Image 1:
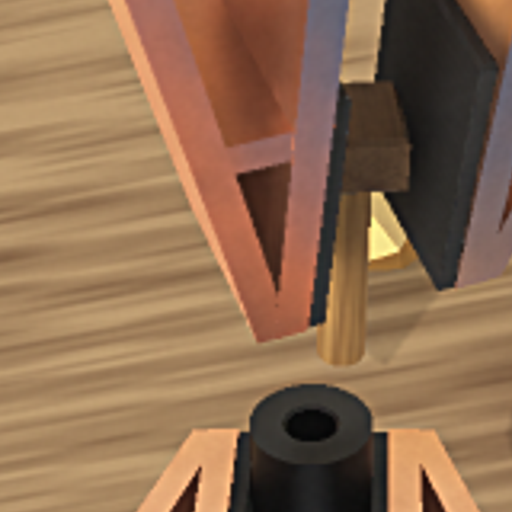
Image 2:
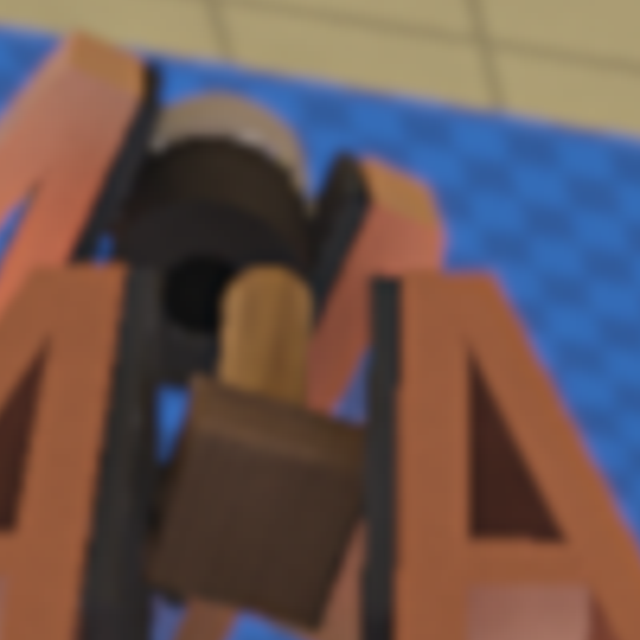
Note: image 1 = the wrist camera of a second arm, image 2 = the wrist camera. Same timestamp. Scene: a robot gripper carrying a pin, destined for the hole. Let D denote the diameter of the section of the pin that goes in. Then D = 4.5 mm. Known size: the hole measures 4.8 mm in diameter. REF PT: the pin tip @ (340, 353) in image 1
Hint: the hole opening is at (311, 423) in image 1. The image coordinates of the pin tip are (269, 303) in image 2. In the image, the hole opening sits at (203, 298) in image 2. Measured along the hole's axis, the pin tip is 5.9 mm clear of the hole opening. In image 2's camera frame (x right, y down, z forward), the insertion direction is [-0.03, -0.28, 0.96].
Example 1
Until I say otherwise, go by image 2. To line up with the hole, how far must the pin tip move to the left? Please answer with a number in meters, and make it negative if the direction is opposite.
0.0037

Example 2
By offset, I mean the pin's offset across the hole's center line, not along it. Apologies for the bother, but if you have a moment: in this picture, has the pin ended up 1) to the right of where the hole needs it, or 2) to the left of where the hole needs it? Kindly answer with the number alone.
1

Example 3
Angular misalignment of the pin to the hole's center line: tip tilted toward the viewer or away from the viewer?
Toward

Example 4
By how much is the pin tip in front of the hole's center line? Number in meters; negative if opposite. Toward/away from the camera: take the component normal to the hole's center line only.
0.0021

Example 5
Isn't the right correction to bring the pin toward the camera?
No
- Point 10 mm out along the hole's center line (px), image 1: (310, 340)
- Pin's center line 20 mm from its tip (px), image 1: (346, 183)
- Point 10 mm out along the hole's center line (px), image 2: (196, 358)
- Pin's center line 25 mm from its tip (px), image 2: (256, 505)
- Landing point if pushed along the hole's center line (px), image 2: (270, 269)
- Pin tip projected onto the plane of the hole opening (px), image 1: (340, 401)

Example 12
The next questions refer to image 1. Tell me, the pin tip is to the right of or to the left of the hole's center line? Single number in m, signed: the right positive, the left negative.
0.0029

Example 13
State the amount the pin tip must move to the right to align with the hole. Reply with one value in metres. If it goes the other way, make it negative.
-0.0029

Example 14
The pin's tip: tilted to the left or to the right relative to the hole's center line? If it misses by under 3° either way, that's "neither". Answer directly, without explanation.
neither
